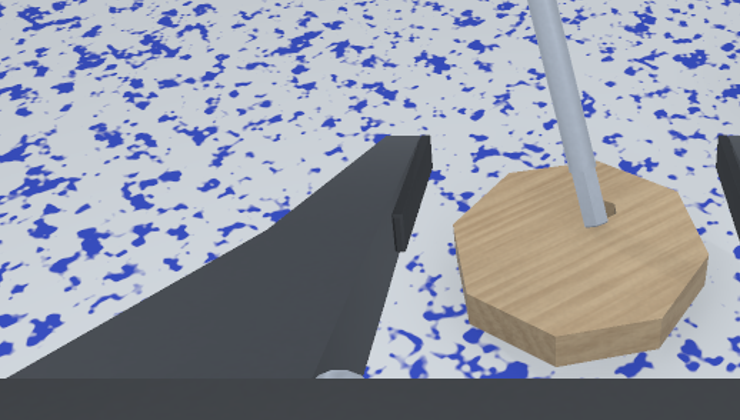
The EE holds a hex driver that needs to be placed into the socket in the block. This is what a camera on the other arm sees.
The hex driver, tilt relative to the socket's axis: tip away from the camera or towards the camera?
Towards
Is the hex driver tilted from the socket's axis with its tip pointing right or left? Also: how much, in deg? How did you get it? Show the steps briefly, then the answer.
Tip at [596, 224]
30 mm back along its center line: [555, 55]
If it were straight, that would be at [601, 78]
The difference has a component of 49.0 px left
At about 6.22 px/mm, that's 49.0 / 6.22 = 7.9 mm
Its top leans asin(7.9 / 30) = 15° that way, so its tip points right
Final answer: 15° right
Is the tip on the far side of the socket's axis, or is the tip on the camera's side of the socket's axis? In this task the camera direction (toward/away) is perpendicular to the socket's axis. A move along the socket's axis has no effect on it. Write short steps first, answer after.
Tip at [596, 224], socket at [602, 209]
Gap along the axis ≈ 1.1 mm
Pushed straight in, it lands at [596, 228]
Its miss has a component of 19.6 px towards the camera
Scale that way ≈ 3.75 px/mm
Offset = 19.6 / 3.75 = 5.2 mm
Final answer: Camera's side
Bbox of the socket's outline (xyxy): [588, 200, 616, 218]
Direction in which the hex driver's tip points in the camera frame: [0.24, 0.96, 0.18]
